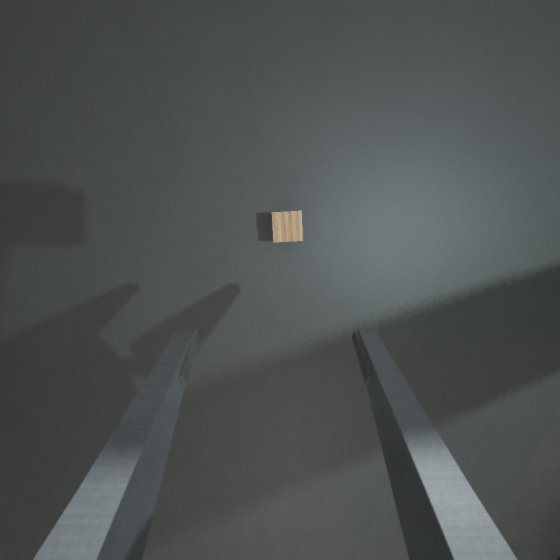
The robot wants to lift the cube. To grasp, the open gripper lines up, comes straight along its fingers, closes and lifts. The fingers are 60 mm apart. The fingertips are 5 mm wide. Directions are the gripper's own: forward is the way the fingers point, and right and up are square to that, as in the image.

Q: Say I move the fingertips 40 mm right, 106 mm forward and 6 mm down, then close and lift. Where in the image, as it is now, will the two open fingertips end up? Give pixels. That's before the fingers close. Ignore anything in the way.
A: (289, 227) and (371, 228)

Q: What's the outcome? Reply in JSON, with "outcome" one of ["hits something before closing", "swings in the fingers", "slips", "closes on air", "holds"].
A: {"outcome": "hits something before closing"}
